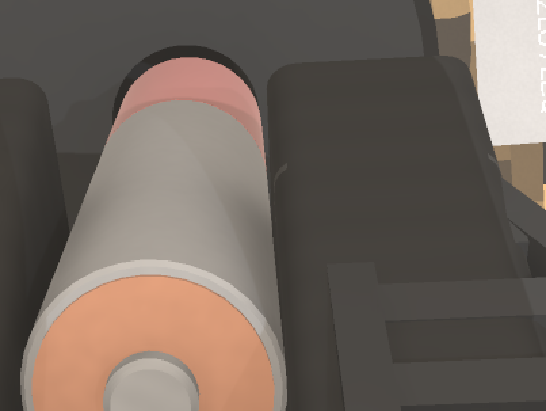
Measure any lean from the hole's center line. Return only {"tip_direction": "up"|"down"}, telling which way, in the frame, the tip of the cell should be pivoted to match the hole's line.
{"tip_direction": "down"}
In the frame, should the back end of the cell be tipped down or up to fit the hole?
up
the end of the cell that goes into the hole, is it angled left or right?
right
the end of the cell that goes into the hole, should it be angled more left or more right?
left
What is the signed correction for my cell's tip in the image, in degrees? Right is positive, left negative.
-6°
